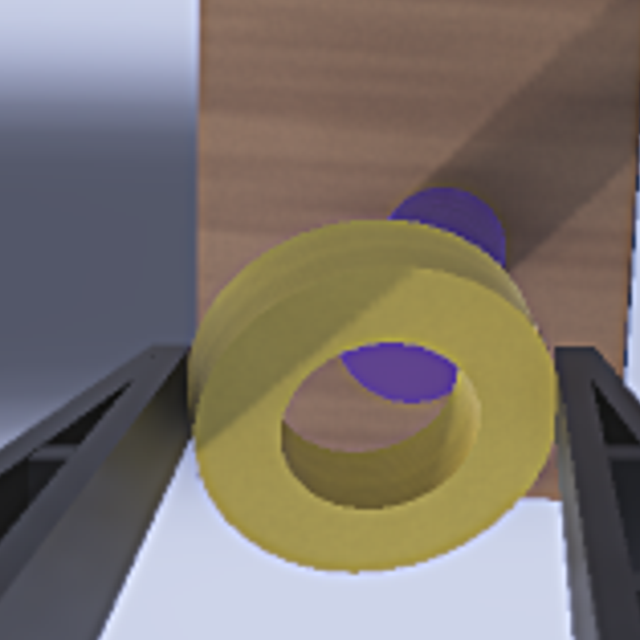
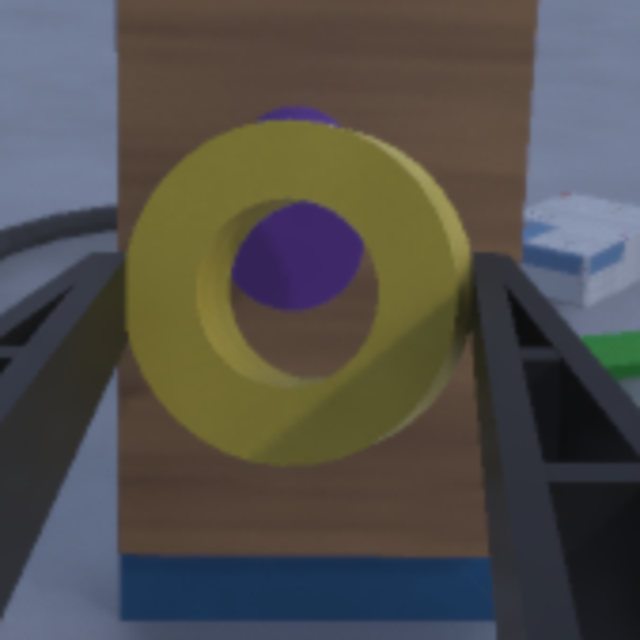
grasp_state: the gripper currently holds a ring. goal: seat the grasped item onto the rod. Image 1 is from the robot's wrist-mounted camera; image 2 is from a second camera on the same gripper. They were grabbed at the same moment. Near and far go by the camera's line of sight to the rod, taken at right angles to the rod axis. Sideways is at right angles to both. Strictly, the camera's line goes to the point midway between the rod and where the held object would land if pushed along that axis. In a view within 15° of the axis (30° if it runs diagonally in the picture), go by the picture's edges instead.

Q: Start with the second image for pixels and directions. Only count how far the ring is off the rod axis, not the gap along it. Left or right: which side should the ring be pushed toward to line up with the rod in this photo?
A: left

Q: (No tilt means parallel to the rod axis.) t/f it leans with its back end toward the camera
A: true

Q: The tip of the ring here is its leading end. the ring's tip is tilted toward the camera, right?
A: no

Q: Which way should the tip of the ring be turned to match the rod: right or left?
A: Left

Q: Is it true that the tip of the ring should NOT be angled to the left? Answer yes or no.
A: no
